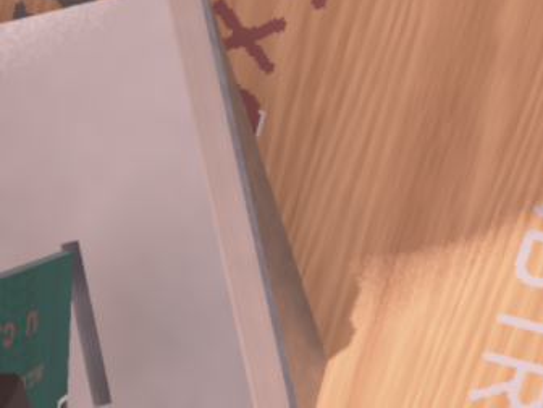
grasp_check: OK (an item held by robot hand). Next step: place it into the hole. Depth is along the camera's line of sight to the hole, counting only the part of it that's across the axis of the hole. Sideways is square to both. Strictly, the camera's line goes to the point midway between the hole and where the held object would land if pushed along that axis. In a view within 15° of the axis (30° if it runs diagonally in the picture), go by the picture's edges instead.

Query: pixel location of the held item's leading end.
(62, 337)
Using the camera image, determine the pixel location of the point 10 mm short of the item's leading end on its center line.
(29, 357)
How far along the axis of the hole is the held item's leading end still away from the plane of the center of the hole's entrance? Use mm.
6 mm
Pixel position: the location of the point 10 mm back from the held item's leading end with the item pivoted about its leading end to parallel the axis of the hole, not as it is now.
(21, 361)
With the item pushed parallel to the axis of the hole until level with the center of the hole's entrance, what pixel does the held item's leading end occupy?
(86, 324)
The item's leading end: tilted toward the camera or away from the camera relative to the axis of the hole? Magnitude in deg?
6° away
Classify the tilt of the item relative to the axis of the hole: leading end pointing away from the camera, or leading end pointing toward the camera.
Away
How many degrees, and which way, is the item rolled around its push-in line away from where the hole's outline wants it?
13° clockwise.
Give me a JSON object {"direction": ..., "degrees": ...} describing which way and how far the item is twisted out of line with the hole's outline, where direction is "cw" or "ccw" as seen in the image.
{"direction": "cw", "degrees": 13}
